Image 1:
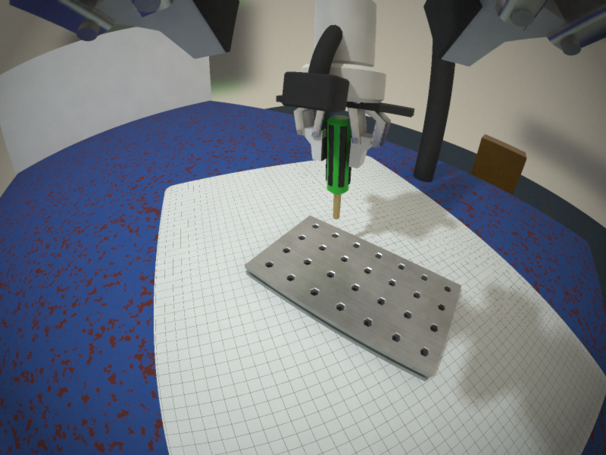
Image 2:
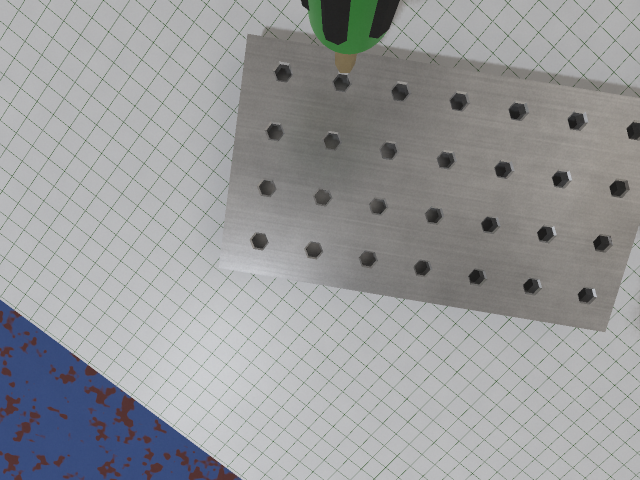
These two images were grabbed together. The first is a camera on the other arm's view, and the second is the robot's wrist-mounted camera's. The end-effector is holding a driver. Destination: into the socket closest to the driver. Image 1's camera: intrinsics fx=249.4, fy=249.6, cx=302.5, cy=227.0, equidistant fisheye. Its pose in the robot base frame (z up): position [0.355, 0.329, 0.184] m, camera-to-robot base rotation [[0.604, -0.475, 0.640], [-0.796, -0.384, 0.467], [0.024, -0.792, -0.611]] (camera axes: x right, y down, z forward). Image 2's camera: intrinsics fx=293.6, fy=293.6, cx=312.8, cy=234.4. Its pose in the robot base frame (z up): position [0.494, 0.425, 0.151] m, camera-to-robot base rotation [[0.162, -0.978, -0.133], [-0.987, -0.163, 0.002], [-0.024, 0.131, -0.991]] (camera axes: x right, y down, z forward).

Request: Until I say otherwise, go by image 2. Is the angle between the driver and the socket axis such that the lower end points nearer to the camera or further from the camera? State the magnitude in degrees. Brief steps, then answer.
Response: If it were straight, the driver would be seen about 23° from end-on
It's seen about 20° from end-on
Its rear end leans 23 - 20 = 3° nearer to the camera, so its lower end points further from the camera
=> 3° further

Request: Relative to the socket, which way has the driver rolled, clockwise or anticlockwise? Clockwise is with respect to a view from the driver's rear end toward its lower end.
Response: Anticlockwise

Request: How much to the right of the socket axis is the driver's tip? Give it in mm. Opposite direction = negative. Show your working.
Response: Lower end at [345, 64], socket at [341, 81]
Gap along the axis ≈ 25.1 mm
Pushed straight in, it lands at [340, 89]
Its miss has a component of 0.1 px to the left
Scale that way ≈ 2.26 px/mm
Offset = 0.1 / 2.26 = 0.0 mm
=> 0.0

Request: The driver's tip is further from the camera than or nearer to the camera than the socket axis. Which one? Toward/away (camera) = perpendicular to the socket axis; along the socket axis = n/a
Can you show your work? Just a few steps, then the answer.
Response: Image 2: lower end at [345, 64], socket at [341, 81]
Image 1: lower end at [336, 217], socket at [335, 235]
Let g be the gap along the axis, d the offset away from image 2's camera, and s the offset to the right in image 2
s ≈ 0.0 mm
In image 2 it looks 5.7 mm out along the axis: 0.35 g + 0.94 d = 5.7
In image 1 it looks 17.8 mm out along the axis: 0.78 g + 0.55 d - 0.29 s = 17.8
Solving: g = 25.1 mm, d = -3.3 mm
=> Nearer

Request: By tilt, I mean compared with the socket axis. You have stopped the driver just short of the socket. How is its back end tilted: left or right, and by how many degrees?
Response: Left, 2°

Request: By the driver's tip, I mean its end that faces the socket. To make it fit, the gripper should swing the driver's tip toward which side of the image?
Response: Left
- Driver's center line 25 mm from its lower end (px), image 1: [337, 197]
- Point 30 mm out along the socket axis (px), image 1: [338, 212]
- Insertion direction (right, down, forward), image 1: [-0.02, 0.79, 0.61]
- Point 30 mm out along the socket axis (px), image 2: [348, 47]
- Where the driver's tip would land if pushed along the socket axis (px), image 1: [333, 236]

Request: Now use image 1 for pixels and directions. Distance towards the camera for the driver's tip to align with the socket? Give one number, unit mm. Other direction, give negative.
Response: -2.9

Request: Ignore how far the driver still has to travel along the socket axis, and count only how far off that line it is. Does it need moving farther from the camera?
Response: Yes.
